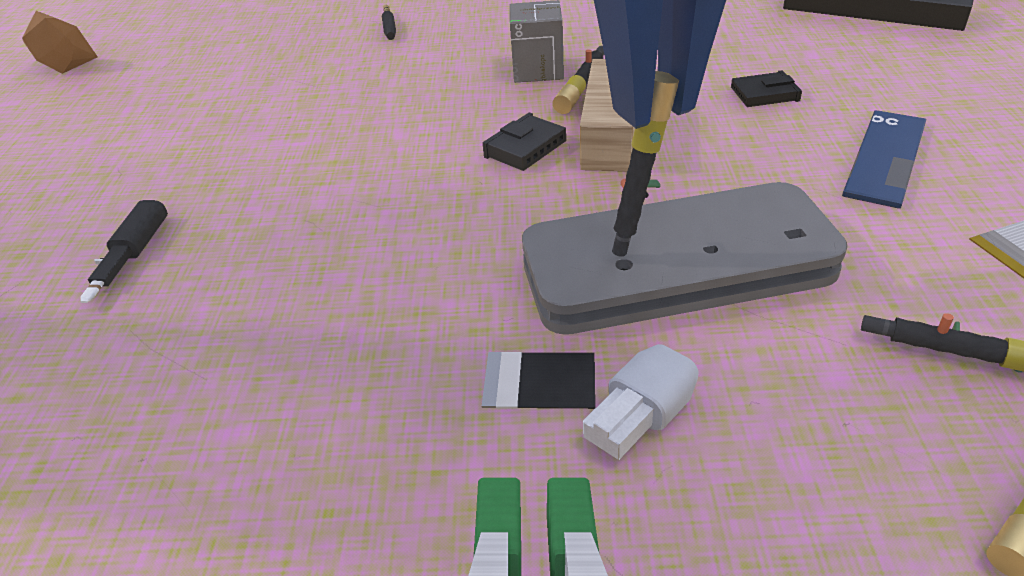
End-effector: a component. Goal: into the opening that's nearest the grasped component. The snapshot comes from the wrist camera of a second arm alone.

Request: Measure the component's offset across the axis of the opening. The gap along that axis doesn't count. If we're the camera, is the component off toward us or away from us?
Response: away from us
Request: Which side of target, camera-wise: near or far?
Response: Far.
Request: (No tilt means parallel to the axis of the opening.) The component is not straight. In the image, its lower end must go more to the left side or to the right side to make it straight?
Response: right
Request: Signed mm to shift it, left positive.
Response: -1.6 mm
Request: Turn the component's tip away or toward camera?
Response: away
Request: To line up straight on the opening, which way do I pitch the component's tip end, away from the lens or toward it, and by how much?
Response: Away from the lens, 7.2°
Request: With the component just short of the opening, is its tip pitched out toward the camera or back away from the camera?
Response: Out toward the camera
